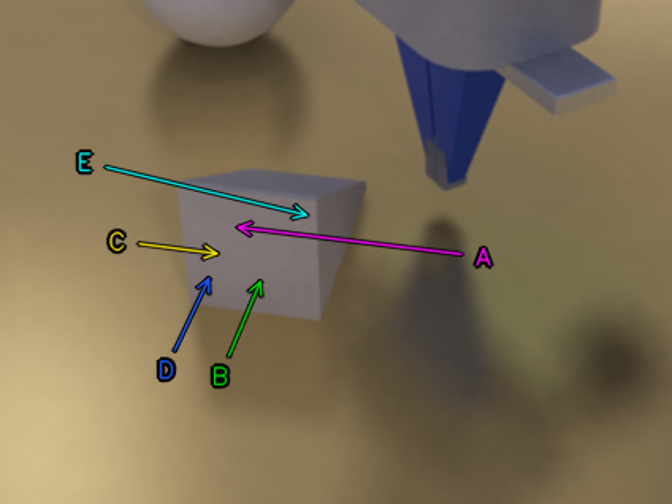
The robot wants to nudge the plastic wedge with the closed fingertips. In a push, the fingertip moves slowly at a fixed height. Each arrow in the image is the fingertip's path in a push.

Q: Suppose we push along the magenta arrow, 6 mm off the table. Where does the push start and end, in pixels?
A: From (461, 254) to (238, 227)

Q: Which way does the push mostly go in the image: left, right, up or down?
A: left

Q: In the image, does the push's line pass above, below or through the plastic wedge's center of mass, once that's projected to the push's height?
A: Above it

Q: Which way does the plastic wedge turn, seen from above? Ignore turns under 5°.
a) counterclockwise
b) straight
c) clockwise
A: a
